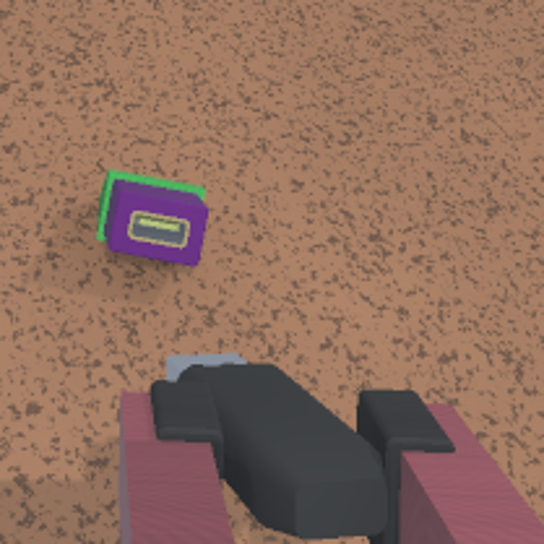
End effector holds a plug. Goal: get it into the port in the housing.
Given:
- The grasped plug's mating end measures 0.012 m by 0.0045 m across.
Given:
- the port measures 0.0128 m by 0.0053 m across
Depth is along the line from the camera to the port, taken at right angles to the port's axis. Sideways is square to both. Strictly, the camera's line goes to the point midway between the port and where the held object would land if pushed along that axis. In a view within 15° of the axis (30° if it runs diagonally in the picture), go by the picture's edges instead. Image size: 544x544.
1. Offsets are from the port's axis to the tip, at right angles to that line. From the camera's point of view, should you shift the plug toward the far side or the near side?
The far side
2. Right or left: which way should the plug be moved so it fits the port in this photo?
right
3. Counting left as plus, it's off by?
4.5 mm
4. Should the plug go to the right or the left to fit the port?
It should go to the right.
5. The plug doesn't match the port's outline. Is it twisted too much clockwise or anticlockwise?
anticlockwise
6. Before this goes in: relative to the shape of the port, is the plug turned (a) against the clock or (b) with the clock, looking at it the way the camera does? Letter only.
a
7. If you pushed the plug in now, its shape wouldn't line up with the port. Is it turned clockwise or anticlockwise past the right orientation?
It's turned anticlockwise past it.
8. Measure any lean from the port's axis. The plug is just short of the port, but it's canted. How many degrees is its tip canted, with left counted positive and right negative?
+10°
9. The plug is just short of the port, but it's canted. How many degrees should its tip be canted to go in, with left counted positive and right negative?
-10°
